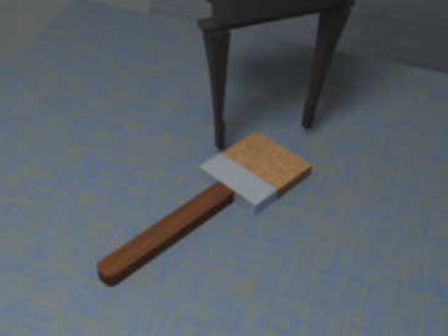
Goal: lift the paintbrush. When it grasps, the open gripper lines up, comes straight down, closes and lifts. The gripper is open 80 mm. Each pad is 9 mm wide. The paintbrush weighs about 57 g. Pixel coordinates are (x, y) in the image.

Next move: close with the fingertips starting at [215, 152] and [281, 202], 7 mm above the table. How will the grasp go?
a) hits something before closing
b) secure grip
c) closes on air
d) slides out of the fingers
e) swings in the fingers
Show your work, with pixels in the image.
Way in: clear.
The fingers overlap it by 6 mm from their tips.
Width at the pads: 63 mm
Once gripped, the pads press on it head-on.
Weight: about 57 g
Center of mass: [225, 192], 27 mm horizontally from the middle of where it's gripped
The pads can hold that.
Answer: b
